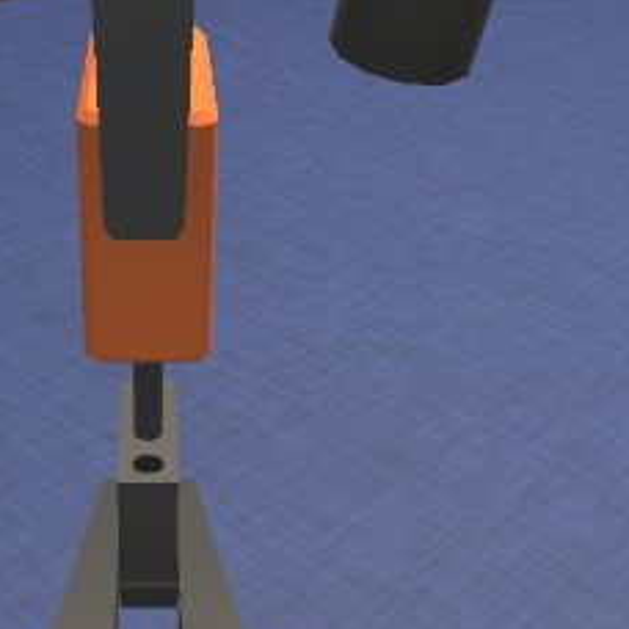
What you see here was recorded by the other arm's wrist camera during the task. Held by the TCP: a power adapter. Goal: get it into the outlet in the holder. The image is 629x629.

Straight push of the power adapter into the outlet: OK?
Yes. It's lined up and straight, so push it straight in.
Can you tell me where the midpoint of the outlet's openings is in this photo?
x=148, y=428
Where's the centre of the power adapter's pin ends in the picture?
x=148, y=399
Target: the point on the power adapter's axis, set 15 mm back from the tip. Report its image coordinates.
x=148, y=313
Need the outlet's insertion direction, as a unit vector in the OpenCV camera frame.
[0.00, 0.85, 0.52]
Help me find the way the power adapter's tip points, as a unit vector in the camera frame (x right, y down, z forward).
[0.00, 0.85, 0.52]
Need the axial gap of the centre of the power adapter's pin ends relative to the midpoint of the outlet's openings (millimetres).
5.3
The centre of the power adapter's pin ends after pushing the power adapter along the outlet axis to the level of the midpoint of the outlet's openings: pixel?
x=148, y=428
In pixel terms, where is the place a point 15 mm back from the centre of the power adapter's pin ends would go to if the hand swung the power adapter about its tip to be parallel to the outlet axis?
x=148, y=313
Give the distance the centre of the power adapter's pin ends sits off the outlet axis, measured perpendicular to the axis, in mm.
0.0
